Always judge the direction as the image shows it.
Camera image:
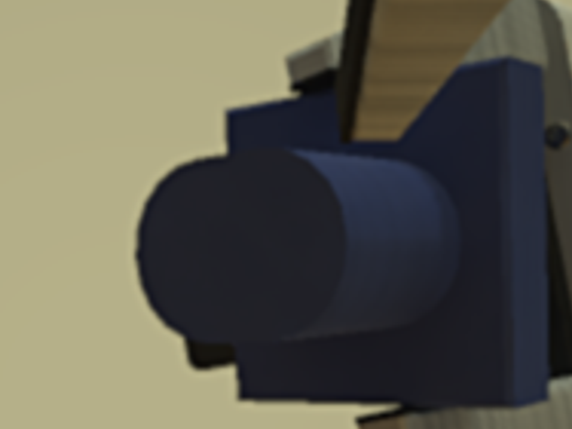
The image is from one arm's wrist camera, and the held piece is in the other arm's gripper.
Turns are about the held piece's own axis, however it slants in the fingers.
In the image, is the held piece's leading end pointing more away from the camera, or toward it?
Toward
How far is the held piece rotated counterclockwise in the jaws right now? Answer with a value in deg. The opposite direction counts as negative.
-10
